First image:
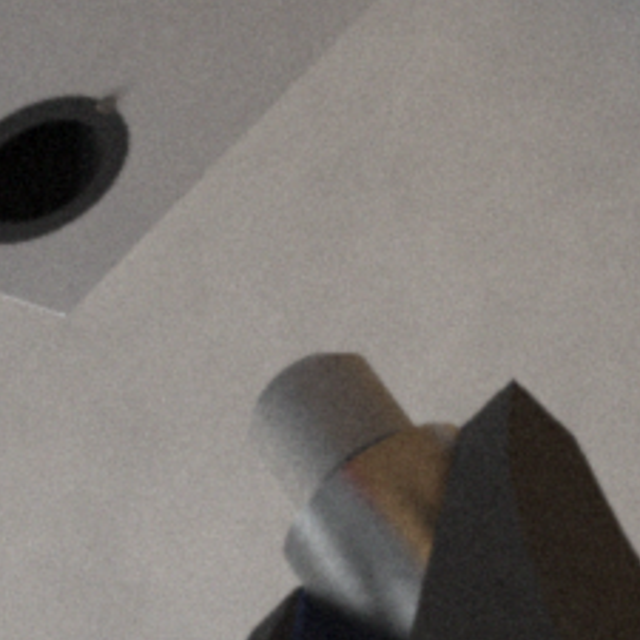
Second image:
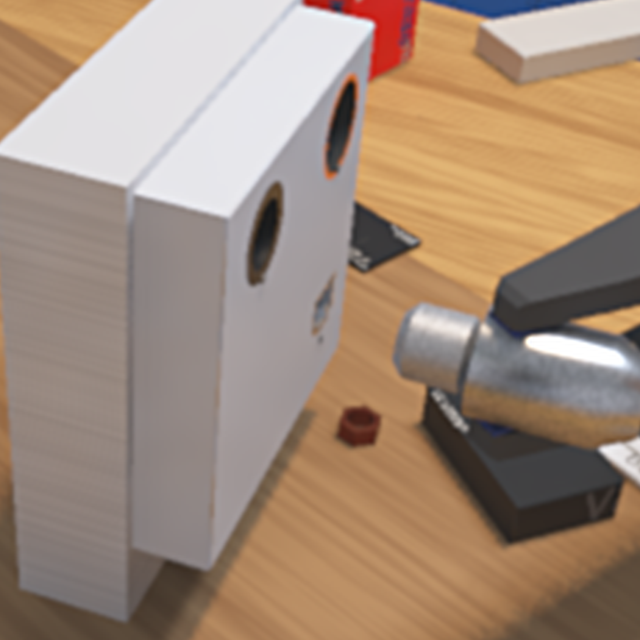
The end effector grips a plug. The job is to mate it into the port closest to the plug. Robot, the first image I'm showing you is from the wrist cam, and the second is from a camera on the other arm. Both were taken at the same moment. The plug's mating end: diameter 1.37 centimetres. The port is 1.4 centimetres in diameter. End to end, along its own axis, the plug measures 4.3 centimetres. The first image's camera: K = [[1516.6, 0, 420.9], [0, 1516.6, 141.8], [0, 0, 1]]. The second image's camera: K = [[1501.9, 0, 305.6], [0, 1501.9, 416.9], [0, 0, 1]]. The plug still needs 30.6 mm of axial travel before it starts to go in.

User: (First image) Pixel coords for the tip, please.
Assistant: (298,386)
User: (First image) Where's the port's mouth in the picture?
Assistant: (40,172)
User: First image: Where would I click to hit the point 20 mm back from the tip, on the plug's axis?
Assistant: (412,547)
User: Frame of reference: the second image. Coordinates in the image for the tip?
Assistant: (400,337)
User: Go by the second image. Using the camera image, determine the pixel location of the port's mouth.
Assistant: (265,234)
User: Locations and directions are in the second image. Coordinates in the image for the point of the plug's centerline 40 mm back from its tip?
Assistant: (628,398)
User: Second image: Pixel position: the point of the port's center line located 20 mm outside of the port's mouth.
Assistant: (369,261)
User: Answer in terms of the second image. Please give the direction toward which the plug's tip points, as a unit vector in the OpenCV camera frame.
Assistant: [-0.94, -0.27, 0.21]
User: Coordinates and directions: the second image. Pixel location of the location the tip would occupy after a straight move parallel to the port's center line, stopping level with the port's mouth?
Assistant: (236,293)
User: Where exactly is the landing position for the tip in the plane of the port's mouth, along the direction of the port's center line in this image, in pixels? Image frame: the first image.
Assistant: (151,180)
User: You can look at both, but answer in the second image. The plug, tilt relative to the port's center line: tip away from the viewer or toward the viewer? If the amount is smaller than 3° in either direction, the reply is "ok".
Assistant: ok
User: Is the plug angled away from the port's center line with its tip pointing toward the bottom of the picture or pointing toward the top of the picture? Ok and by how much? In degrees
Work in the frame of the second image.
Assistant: 0°
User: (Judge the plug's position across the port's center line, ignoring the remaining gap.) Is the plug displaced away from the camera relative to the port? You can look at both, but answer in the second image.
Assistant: No
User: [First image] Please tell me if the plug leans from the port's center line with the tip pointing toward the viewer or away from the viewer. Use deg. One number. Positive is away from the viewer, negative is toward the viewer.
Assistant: 0
